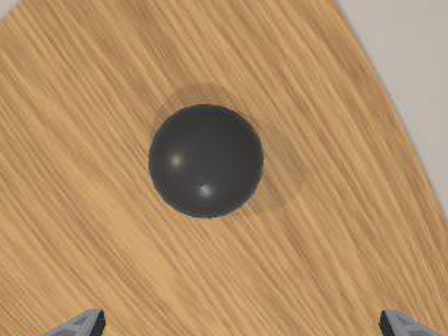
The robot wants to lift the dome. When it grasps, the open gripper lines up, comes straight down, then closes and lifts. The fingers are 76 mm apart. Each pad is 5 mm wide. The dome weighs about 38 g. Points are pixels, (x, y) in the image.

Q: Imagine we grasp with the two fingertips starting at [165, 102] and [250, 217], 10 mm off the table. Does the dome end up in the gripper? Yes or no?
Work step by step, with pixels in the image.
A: Way in: clear.
The fingers overlap it by 21 mm from their tips.
Width at the pads: 57 mm
Once gripped, the pads press on it about 20° from head-on.
Weight: about 38 g
Center of mass: [204, 167], 3 mm horizontally from the middle of where it's gripped
The pads can hold that.
Answer: Yes
